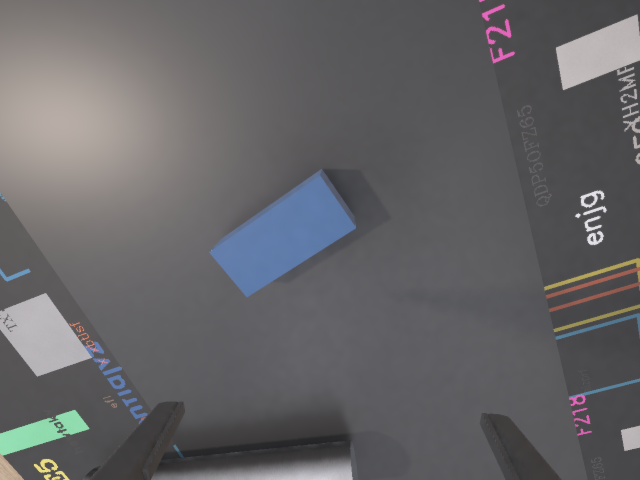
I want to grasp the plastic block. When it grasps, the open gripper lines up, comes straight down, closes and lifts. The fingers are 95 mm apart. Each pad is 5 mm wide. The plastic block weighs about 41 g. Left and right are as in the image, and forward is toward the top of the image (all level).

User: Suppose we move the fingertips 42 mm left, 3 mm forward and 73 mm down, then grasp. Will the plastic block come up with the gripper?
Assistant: No
